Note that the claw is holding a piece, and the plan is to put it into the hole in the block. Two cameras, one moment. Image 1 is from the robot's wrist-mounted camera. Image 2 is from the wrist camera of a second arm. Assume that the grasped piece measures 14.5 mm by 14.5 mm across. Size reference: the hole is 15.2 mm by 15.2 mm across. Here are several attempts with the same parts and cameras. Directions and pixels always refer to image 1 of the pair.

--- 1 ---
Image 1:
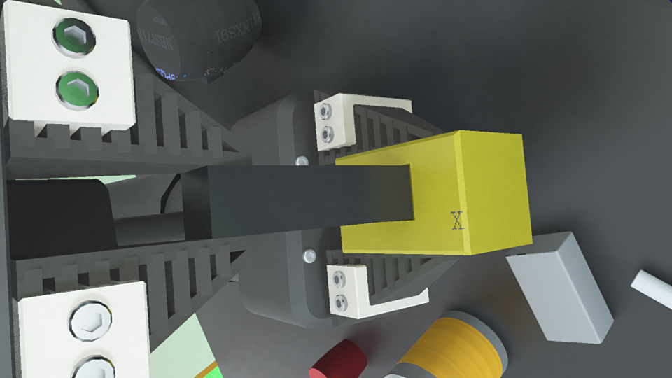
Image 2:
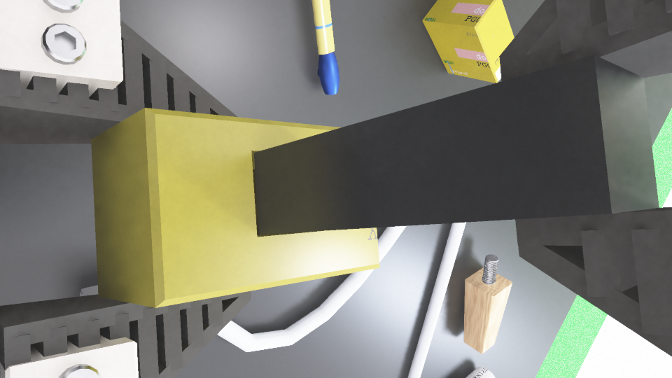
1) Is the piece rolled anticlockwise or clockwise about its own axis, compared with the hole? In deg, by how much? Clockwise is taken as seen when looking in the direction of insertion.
0°

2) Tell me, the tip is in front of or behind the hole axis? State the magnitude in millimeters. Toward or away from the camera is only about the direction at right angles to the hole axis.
0 mm

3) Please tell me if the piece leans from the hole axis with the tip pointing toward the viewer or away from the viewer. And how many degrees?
0°
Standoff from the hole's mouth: 0 mm

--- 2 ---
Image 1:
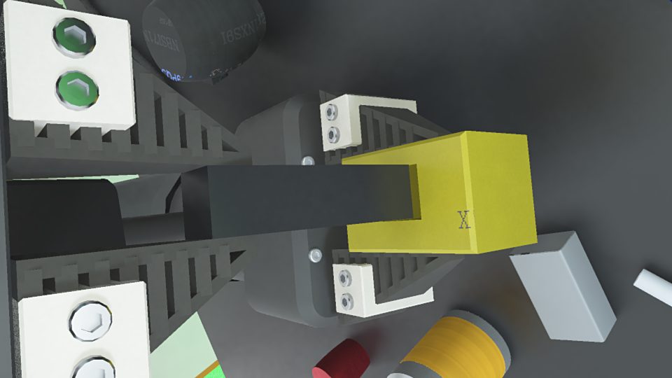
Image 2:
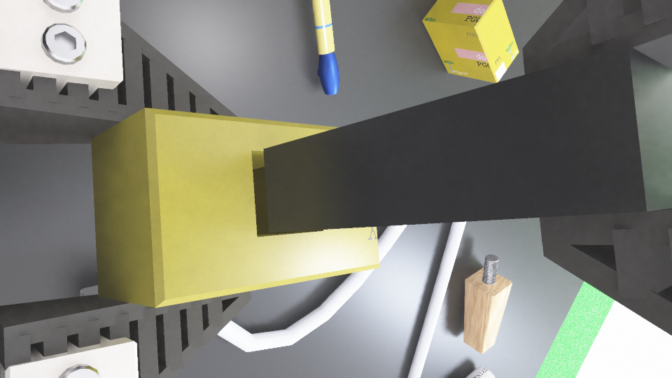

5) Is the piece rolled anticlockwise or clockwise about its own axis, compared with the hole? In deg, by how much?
0°

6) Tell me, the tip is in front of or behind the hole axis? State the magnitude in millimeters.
0 mm

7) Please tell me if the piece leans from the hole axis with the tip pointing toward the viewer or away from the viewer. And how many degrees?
0°
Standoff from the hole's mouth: 3 mm

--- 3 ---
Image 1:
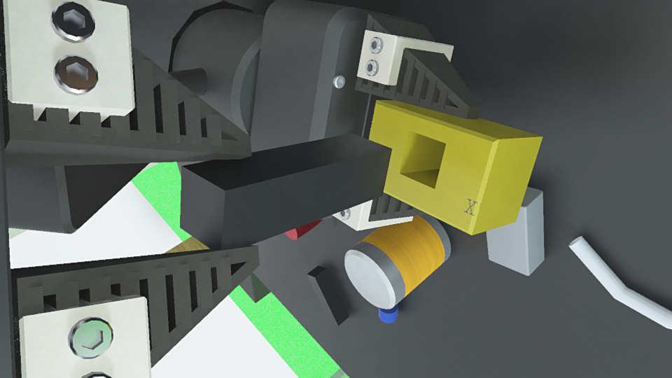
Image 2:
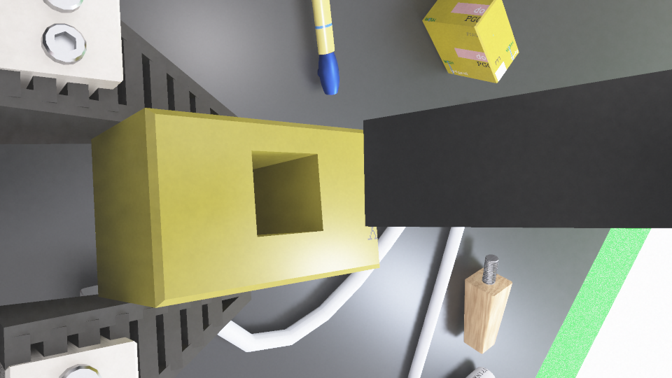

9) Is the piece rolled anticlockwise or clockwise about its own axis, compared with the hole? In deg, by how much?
Clockwise, 2°

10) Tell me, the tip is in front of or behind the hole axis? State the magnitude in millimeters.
0 mm

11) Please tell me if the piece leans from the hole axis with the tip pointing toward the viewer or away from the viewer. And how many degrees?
Away, 6°
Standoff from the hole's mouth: 26 mm

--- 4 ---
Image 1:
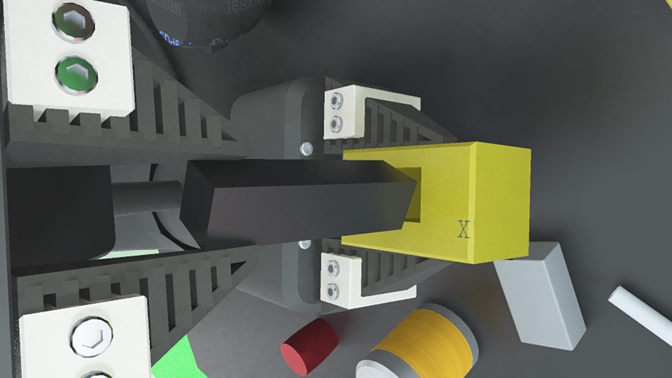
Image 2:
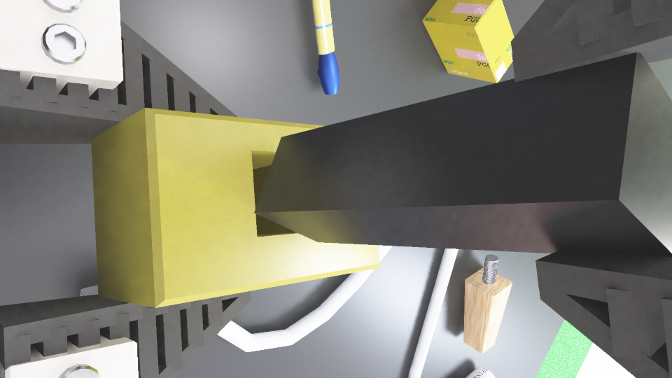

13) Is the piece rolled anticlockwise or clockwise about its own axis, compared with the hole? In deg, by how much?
Clockwise, 25°

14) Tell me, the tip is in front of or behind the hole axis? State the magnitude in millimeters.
0 mm

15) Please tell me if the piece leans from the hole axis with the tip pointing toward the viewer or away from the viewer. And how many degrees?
Toward, 3°
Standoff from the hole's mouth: 3 mm
